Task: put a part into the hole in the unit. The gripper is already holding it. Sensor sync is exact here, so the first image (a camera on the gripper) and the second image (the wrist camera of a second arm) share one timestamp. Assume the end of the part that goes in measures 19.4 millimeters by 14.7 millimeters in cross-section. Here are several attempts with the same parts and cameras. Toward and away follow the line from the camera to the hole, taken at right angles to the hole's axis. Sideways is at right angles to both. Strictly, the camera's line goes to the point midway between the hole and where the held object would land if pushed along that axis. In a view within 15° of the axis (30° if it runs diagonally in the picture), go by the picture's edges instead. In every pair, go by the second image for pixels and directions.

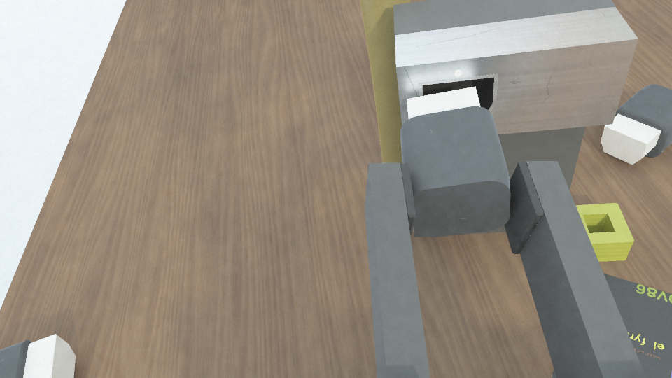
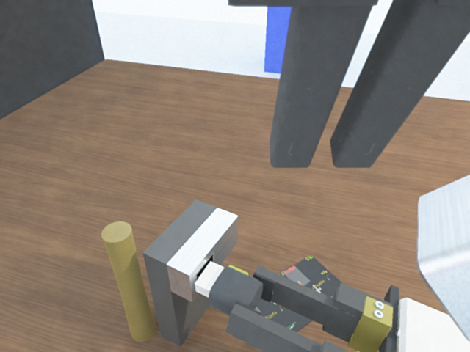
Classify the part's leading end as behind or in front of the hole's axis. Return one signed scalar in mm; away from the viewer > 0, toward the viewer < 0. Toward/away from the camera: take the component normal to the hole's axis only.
-0.9
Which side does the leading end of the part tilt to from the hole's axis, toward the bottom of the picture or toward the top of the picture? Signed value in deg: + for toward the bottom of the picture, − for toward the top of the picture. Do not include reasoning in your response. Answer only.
0

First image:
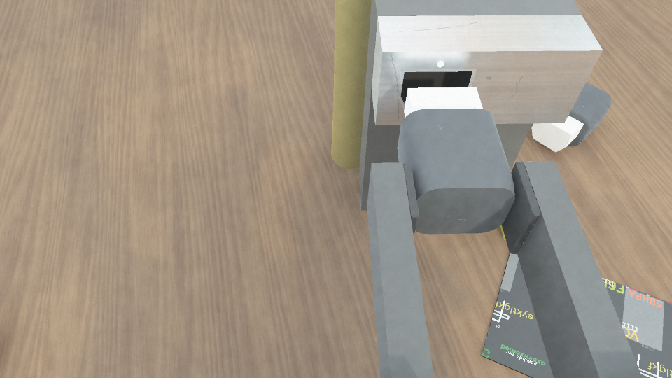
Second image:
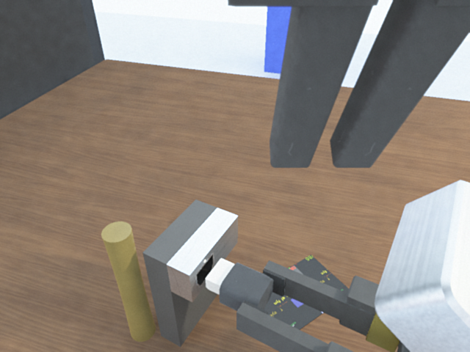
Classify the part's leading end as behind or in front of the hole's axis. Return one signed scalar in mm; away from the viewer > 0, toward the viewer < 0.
0.0
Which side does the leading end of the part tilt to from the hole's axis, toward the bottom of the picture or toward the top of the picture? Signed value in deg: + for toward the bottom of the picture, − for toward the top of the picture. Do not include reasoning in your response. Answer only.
0

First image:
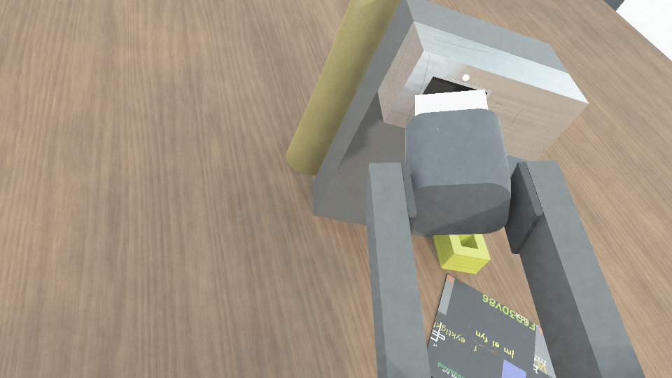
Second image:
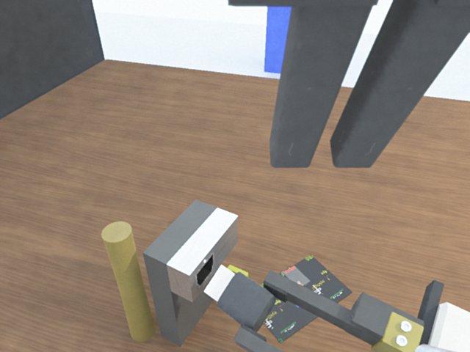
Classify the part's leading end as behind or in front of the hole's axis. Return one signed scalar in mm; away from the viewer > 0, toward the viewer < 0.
-6.6
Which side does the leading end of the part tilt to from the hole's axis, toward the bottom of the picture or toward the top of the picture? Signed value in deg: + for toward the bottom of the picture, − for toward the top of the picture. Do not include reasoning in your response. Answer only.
-9

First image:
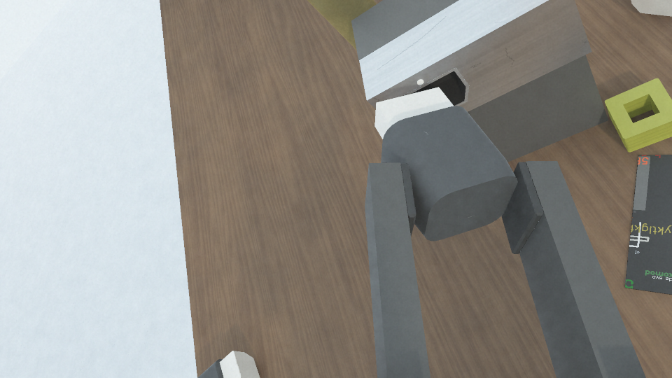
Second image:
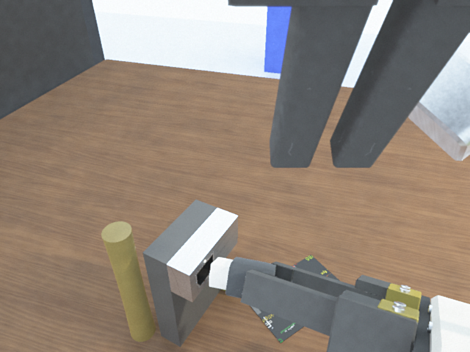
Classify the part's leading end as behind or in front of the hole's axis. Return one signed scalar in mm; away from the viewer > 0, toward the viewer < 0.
-14.1
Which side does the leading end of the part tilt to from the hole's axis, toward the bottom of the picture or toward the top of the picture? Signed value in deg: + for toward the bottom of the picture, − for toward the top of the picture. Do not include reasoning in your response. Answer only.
+13
